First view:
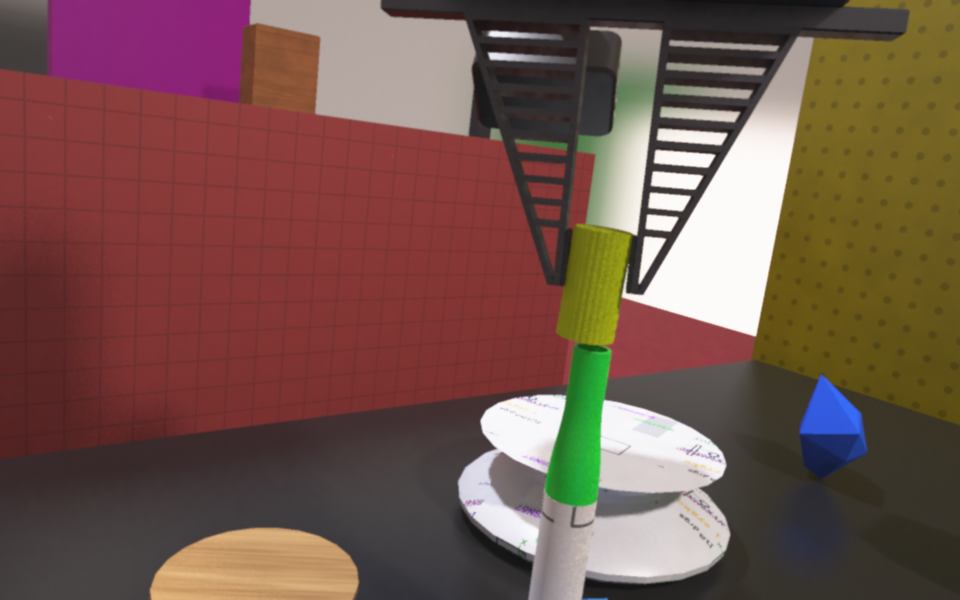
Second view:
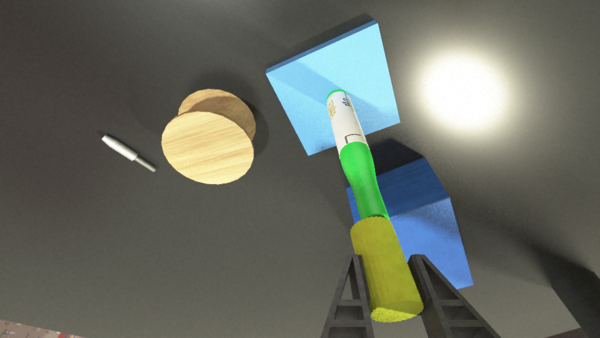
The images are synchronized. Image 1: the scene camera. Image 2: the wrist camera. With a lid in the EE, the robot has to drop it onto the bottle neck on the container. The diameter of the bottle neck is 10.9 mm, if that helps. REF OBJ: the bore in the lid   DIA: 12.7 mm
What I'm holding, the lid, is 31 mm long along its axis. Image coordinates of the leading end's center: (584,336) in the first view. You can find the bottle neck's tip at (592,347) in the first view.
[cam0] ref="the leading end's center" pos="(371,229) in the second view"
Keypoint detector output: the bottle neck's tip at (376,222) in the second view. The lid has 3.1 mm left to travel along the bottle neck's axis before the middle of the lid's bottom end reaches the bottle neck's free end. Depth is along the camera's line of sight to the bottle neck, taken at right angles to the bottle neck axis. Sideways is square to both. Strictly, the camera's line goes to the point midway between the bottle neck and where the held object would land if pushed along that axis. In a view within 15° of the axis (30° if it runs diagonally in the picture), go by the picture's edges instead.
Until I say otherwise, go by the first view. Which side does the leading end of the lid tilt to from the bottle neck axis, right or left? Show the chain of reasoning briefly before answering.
Leading end at (584,336)
30 mm back along its center line: (603,232)
If it were straight, that would be at (600,231)
The difference has a component of 3.5 px right
At about 3.68 px/mm, that's 3.5 / 3.68 = 1.0 mm
Its back end leans asin(1.0 / 30) = 2° that way, so its leading end points left
So: left

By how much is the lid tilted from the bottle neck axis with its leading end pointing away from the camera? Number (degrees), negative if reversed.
+2
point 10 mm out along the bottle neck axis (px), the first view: (597,313)
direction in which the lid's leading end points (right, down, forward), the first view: [-0.14, 0.96, 0.22]
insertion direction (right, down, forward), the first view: [-0.11, 0.98, 0.19]
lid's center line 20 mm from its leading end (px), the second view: (386,278)
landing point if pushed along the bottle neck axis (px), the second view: (369,223)
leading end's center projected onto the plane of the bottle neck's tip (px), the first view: (583,346)
